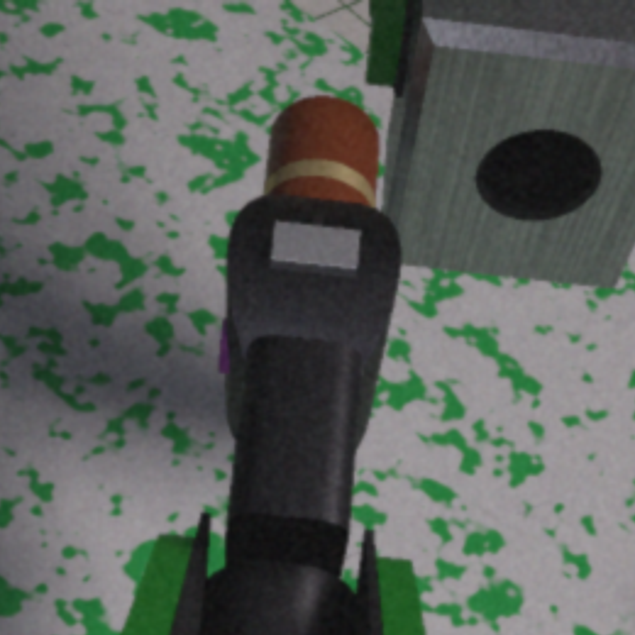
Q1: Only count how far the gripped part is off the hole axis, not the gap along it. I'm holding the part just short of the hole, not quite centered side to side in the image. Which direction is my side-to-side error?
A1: Leftward.
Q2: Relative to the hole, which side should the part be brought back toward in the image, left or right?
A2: Right
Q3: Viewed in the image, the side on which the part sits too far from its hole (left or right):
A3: Left
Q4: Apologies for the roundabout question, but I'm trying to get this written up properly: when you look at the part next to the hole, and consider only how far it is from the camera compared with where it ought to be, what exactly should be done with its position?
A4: Move it farther from the camera
